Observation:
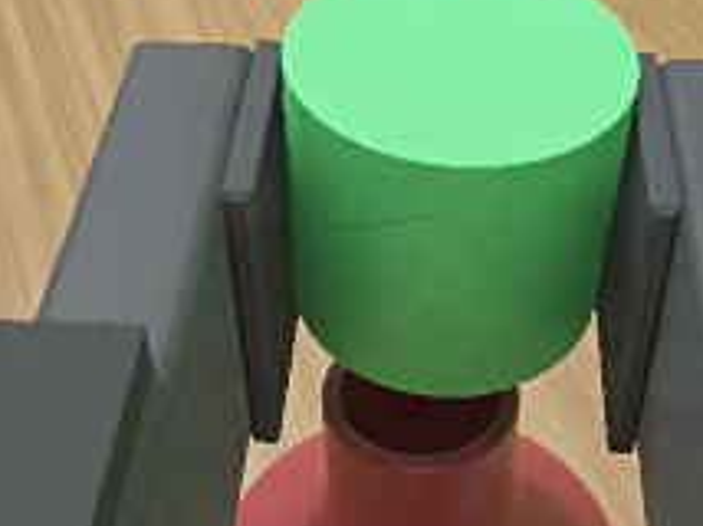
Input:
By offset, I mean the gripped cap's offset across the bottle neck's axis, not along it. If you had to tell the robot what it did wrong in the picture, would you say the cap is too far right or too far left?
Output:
I'd say it's too far right.
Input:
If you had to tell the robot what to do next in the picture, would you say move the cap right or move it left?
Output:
I'd say move it left.
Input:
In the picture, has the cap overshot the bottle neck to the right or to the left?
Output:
It has overshot to the right.
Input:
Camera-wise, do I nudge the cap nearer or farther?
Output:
nearer
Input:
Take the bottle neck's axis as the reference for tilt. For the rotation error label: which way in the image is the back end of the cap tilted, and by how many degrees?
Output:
Right, 2°
